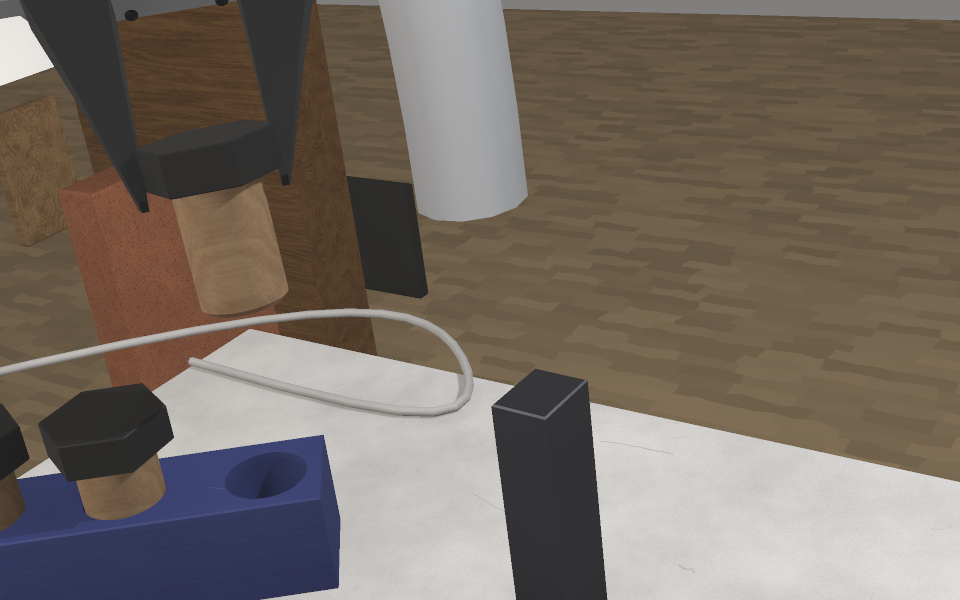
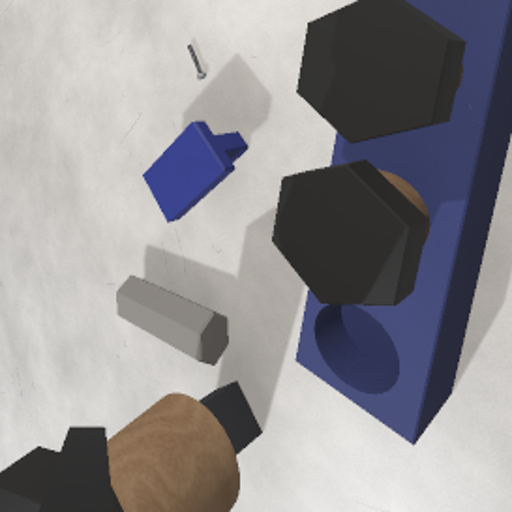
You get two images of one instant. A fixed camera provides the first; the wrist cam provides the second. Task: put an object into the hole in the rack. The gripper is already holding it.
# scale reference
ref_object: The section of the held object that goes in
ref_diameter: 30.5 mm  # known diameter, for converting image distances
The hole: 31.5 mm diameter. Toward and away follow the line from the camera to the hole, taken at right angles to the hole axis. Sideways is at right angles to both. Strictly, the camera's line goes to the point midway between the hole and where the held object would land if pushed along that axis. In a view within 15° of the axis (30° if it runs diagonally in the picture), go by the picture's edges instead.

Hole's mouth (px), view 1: (266, 474)
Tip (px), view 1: (246, 303)
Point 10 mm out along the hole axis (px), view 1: (261, 452)
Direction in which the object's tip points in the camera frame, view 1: [0.18, 0.93, 0.32]
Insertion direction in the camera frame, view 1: [0.12, 0.90, 0.43]
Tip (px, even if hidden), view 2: (196, 447)
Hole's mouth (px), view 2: (354, 347)
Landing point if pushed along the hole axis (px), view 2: (323, 349)
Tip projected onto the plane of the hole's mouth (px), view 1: (286, 486)
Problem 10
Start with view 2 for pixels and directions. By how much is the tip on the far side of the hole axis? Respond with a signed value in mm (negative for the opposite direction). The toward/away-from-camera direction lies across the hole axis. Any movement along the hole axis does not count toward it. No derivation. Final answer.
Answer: 12
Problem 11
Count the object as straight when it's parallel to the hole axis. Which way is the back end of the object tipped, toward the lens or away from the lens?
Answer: Toward the lens
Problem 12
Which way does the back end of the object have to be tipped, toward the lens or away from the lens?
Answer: Away from the lens
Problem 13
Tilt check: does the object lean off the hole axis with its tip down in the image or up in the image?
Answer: Up
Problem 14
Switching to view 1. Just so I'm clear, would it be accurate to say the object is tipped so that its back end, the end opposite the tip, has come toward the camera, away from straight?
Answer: No
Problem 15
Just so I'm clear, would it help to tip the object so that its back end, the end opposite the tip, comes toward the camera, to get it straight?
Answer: Yes
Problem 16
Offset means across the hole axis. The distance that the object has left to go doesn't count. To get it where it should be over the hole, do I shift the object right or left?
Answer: left
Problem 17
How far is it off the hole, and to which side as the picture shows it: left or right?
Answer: 6 mm to the right
